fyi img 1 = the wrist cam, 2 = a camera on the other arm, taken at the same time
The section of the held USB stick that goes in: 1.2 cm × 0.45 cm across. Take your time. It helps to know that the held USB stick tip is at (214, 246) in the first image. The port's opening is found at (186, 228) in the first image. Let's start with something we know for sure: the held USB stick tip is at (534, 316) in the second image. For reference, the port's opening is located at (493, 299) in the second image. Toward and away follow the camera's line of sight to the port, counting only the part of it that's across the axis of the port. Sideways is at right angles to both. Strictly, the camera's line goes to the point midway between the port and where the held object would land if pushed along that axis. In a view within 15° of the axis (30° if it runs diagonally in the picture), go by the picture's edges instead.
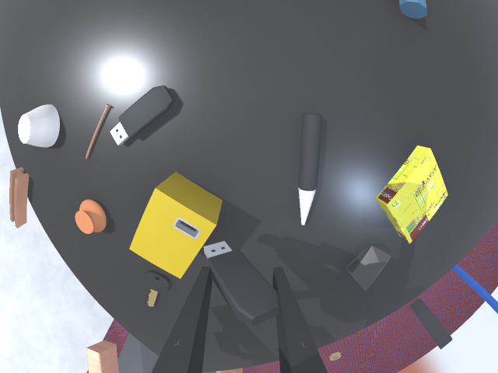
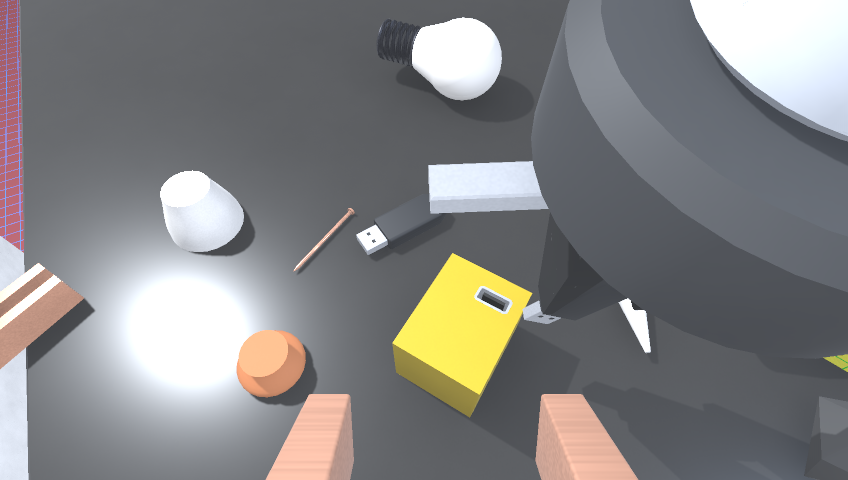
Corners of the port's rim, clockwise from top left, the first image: (178, 218), (199, 231), (195, 237), (174, 225)
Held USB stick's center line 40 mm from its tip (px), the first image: (253, 300)
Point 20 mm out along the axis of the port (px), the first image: (176, 249)
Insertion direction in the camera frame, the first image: [-0.02, -0.29, 0.96]
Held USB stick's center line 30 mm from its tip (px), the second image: (594, 287)
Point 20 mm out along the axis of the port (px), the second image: (501, 275)
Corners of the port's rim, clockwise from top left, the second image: (482, 287), (510, 302), (504, 312), (476, 297)
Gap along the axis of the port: 3.0 mm
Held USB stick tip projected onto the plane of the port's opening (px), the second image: (533, 319)
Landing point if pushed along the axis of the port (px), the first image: (215, 243)
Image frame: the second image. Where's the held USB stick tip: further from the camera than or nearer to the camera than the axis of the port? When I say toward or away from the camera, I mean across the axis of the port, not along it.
Nearer
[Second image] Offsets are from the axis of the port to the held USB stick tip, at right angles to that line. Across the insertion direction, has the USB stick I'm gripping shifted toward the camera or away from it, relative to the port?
It has shifted toward the camera.
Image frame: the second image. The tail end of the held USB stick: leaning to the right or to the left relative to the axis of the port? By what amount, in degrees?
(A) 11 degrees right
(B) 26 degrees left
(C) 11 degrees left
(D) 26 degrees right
D
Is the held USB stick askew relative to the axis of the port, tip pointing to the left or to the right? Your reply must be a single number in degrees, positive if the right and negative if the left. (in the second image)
-26
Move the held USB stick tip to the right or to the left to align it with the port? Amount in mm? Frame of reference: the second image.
Left, 17.2 mm
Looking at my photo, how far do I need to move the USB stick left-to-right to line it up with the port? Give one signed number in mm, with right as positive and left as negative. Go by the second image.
-17.2 mm
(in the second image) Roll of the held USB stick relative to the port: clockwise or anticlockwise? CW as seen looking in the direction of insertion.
Anticlockwise
